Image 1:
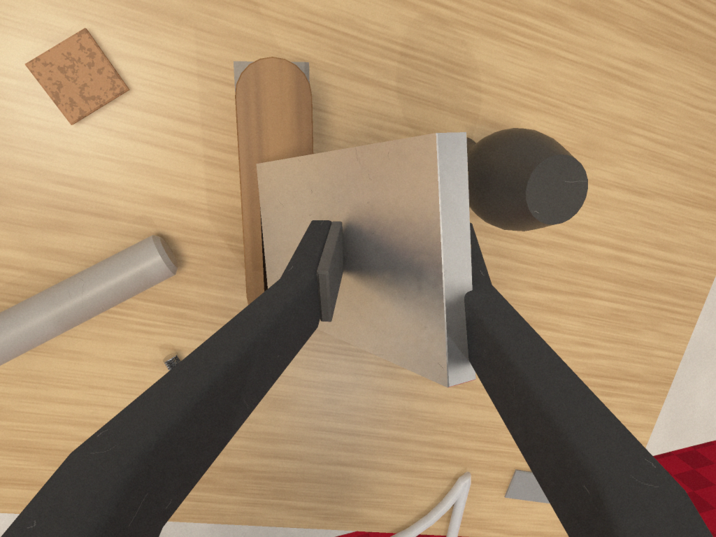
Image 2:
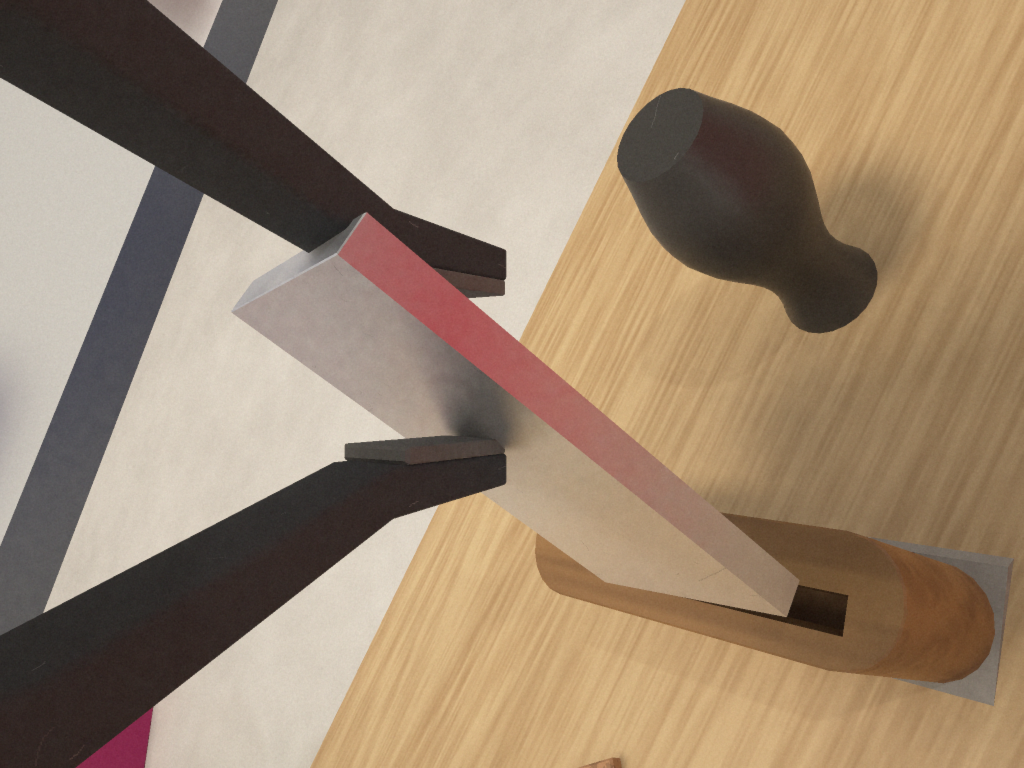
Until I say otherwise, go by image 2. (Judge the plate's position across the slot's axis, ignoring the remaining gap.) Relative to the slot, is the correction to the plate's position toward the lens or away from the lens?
Toward the lens
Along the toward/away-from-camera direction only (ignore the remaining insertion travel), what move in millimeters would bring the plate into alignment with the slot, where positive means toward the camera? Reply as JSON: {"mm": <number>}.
{"mm": 2.3}
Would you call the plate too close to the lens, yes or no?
No
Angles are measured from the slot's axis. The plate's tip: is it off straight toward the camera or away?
Toward, by 8°.
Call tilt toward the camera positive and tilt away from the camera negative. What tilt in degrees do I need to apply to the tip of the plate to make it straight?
-8°
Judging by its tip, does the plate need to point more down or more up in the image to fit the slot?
up
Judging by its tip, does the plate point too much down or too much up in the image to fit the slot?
down
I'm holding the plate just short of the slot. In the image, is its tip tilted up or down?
Down
